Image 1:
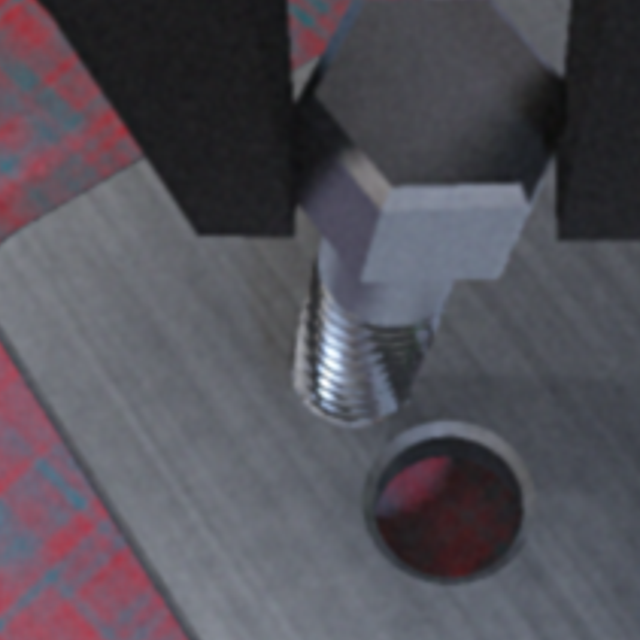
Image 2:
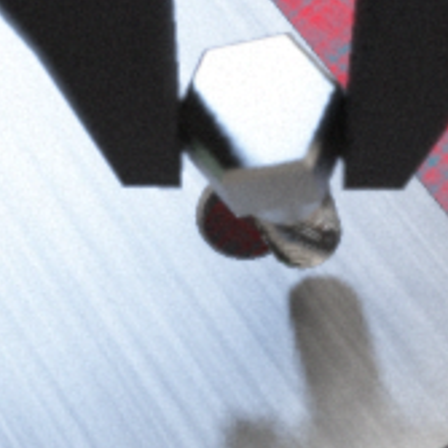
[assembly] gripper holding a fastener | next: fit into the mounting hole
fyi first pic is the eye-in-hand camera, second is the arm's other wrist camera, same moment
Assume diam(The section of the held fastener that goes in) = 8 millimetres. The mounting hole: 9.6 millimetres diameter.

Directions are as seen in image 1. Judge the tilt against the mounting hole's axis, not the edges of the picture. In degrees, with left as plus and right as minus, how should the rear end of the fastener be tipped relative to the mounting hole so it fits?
+9°
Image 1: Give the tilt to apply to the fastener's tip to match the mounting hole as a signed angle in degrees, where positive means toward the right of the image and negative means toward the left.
+9°
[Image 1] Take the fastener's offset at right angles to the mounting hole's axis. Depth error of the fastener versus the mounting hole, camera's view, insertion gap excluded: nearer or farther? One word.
farther
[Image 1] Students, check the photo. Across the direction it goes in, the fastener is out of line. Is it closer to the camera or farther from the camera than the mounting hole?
Farther
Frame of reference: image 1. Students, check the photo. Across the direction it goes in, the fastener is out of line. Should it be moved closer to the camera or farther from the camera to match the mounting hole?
Closer
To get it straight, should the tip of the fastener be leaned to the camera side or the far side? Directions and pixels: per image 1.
Lean it 4° to the far side.
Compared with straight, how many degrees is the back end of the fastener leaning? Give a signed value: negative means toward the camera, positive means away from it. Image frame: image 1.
+4°
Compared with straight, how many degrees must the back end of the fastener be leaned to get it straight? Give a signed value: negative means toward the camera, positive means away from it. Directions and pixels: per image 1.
-4°
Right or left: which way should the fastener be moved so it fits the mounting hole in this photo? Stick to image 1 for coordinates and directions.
right
